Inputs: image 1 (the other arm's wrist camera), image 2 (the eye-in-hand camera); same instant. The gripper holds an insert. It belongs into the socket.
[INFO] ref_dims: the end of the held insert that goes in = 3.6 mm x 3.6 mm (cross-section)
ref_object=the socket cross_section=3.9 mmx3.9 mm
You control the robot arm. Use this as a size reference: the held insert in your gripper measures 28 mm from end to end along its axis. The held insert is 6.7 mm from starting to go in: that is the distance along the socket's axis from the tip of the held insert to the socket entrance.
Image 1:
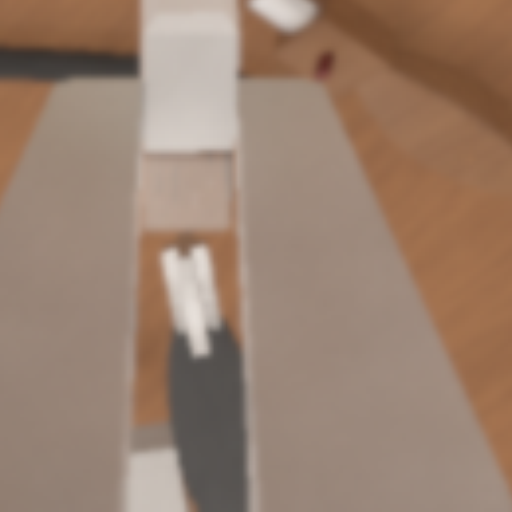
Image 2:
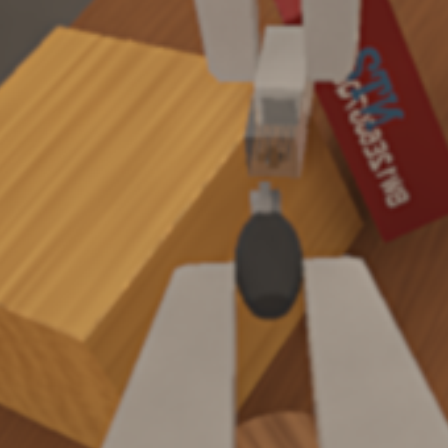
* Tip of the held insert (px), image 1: [184, 244]
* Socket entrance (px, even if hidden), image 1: [185, 193]
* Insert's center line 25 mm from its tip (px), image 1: [231, 499]
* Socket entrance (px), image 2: [272, 157]
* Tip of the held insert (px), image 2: [265, 194]
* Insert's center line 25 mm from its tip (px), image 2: [270, 291]
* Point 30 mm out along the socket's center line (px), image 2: [239, 346]
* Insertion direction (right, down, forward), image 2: [0.13, -0.52, 0.85]
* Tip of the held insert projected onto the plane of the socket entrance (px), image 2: [272, 157]
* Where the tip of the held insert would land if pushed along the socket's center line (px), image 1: [185, 193]

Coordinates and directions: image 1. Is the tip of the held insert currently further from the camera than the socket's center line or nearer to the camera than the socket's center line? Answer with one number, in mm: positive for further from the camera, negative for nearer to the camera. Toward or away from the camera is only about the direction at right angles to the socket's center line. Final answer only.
0.0

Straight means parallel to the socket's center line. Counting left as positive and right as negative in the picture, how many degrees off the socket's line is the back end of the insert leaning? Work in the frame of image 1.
-10°

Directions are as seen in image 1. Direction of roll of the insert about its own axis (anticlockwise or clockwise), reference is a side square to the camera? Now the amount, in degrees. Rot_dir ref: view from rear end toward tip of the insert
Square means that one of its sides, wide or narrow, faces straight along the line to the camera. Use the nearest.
Anticlockwise, 8°

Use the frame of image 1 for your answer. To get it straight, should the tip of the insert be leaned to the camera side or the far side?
Lean it 20° to the camera side.

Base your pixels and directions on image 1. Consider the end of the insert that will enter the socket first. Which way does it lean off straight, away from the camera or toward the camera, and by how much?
Away from the camera, 20°
